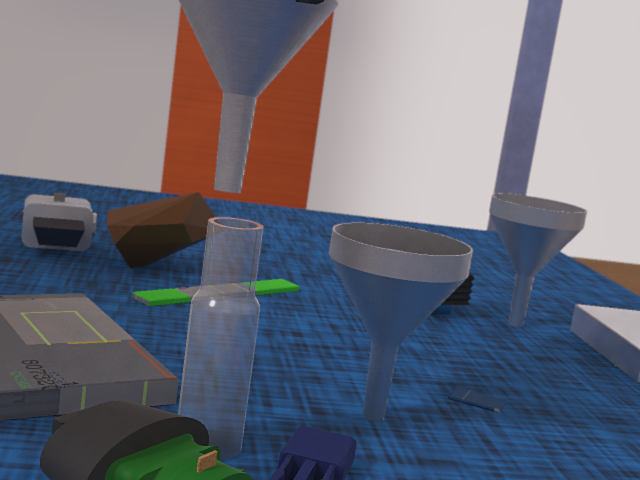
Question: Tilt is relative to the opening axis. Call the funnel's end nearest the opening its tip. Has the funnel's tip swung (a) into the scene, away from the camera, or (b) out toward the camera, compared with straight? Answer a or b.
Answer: b

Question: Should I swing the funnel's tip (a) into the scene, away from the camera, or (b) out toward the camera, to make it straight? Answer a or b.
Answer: a

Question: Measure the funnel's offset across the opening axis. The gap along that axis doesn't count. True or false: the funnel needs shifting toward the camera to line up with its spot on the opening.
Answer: False

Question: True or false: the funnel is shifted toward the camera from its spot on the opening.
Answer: True

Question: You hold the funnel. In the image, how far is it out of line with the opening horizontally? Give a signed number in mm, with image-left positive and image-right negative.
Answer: +4 mm
